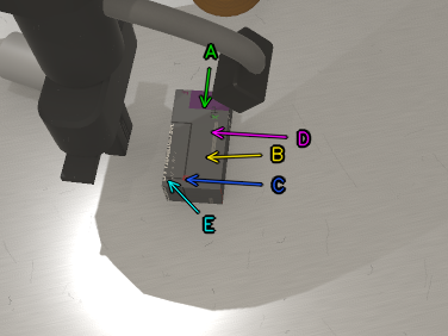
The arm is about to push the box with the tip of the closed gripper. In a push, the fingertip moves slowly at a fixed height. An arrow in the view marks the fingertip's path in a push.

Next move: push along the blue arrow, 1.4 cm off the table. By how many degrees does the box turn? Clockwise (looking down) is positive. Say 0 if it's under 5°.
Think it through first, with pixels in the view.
The push goes from (261, 184) to (187, 179).
In the view, it goes mostly left.
The center of mass is at (199, 146).
The push's line passes below the center of mass.
Pushing left, below the center of mass, turns it clockwise.
Answer: 38
